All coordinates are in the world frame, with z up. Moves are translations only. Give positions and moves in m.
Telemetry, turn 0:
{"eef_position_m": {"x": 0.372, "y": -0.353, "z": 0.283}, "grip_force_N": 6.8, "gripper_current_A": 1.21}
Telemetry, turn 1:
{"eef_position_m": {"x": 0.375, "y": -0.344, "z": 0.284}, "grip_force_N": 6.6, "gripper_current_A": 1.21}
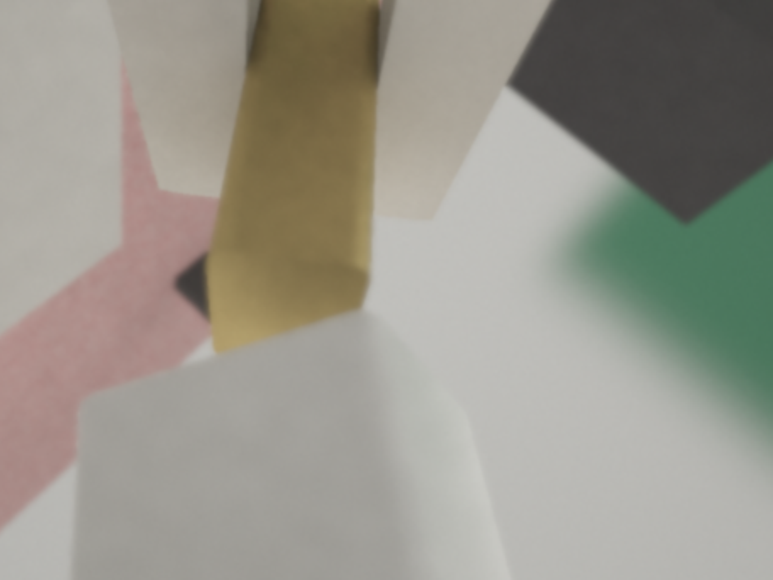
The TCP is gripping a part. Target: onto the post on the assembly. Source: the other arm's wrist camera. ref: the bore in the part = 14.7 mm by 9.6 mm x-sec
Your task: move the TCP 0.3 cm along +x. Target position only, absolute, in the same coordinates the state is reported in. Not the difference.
{"x": 0.378, "y": -0.344, "z": 0.284}

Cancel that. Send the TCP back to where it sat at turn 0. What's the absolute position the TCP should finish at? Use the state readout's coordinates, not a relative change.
{"x": 0.372, "y": -0.353, "z": 0.283}

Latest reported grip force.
6.6 N
